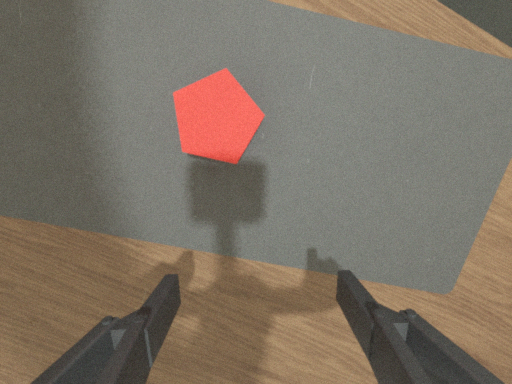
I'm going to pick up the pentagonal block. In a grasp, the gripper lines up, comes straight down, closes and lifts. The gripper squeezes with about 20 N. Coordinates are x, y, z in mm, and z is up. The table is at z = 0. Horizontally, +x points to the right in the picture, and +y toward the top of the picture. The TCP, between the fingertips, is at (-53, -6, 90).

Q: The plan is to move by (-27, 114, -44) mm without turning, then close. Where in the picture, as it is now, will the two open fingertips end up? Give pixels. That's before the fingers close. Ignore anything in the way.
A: (150, 117) and (292, 114)

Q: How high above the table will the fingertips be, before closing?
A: 46 mm

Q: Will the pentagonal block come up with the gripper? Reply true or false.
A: false

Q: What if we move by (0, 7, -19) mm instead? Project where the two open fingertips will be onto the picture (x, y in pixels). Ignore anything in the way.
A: (186, 264) and (328, 260)

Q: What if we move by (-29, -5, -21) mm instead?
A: (150, 277) and (288, 273)
